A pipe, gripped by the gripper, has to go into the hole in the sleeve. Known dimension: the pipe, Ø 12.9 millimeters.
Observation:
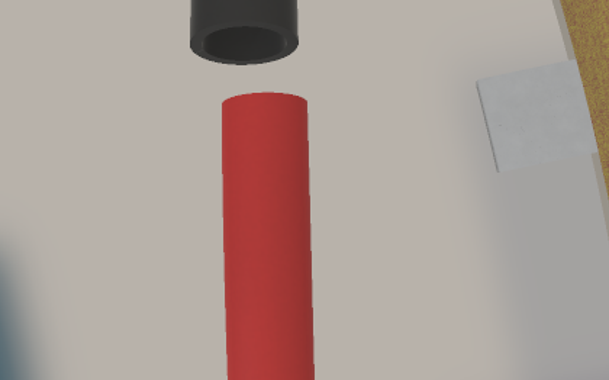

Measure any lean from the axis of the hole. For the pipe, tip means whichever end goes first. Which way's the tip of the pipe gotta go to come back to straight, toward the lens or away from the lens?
Away
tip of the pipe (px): (264, 104)
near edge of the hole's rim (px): (243, 26)
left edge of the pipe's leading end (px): (221, 105)
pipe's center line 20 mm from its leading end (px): (267, 235)
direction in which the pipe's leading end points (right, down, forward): [-0.03, -1.00, -0.04]
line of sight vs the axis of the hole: 66 deg
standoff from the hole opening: 10 mm
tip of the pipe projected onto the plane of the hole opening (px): (263, 42)
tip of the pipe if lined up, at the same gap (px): (244, 105)
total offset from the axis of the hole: 3 mm
